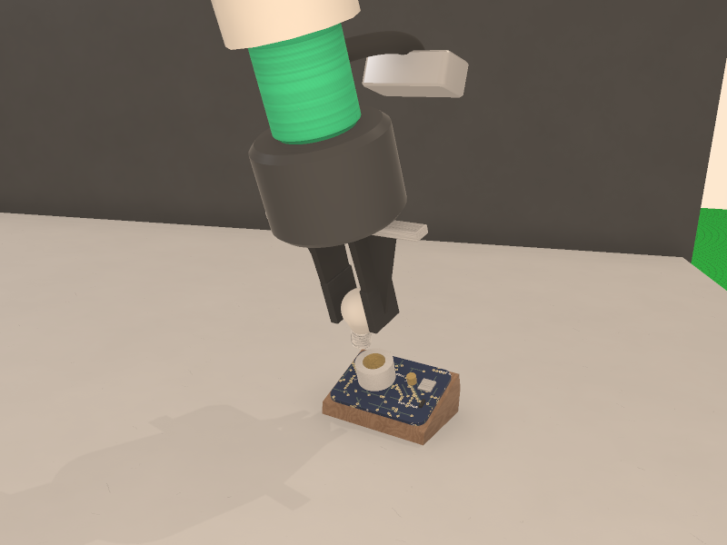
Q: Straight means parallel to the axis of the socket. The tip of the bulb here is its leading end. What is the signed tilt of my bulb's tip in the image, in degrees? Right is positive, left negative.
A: -8°
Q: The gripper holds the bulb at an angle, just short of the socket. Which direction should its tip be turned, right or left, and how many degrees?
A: Right, 8 degrees
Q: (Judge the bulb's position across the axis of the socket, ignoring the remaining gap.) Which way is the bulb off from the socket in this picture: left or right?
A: left
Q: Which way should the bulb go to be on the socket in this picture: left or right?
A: right
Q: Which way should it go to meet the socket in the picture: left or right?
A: Right
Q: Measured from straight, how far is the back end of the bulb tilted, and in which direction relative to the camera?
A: 3°, toward the camera
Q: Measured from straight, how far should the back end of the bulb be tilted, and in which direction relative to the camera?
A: 3°, away from the camera
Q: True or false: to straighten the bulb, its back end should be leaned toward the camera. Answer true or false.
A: false
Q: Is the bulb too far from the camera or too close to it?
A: Too far from the camera, by 14 mm.
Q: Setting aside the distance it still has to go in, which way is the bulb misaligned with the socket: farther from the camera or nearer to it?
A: Farther
